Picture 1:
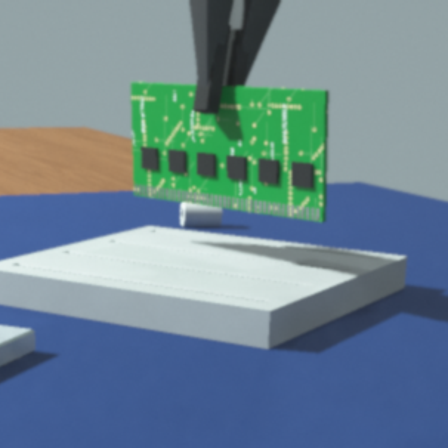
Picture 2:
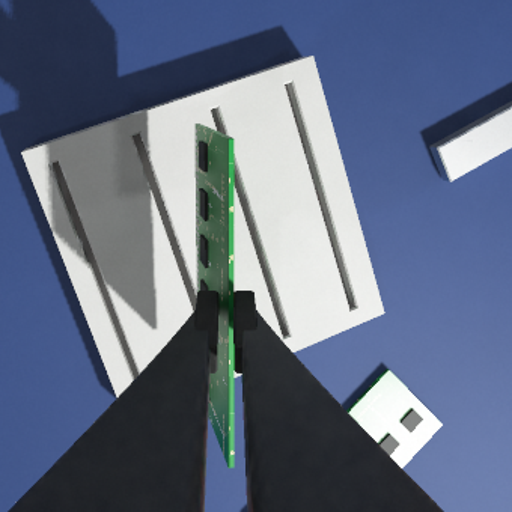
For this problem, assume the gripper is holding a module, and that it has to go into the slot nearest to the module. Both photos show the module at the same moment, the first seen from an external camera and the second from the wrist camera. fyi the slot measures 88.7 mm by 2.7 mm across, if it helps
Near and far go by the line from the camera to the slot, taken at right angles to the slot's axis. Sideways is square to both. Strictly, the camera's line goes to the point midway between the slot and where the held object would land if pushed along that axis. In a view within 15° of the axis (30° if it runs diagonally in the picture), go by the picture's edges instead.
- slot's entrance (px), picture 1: (223, 254)
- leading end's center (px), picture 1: (222, 207)
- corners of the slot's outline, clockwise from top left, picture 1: (113, 241), (117, 240), (345, 269), (341, 270)
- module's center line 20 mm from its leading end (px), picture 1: (222, 145)
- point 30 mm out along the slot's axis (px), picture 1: (227, 163)
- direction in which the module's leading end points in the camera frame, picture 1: [0.03, 0.94, 0.33]
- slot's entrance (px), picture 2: (178, 255)
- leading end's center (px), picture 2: (198, 260)
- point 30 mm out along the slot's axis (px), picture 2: (192, 286)
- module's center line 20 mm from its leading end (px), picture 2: (213, 284)
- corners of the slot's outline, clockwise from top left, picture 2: (133, 139), (141, 136), (219, 362), (212, 365)
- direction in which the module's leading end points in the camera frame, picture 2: [-0.26, -0.14, 0.95]
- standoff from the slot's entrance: 16.4 mm
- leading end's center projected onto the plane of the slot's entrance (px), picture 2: (190, 245)
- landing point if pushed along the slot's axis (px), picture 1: (220, 257)

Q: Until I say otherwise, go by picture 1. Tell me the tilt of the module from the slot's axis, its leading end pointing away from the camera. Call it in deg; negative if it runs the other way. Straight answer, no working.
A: +0.9

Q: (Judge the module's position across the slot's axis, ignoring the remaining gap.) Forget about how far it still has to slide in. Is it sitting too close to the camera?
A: Yes

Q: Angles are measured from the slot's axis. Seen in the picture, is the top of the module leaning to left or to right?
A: left

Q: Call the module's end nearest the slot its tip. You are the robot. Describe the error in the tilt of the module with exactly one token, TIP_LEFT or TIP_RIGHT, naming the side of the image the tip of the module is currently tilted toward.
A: TIP_RIGHT

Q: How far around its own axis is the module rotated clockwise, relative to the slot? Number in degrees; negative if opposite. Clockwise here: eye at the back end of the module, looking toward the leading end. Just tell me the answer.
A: +17.3

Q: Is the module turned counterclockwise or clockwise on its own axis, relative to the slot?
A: clockwise

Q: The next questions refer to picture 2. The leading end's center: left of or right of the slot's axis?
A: right

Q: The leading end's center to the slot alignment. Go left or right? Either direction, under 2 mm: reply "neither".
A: left

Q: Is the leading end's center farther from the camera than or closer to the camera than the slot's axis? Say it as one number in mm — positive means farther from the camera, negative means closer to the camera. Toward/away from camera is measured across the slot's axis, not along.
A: -1.1
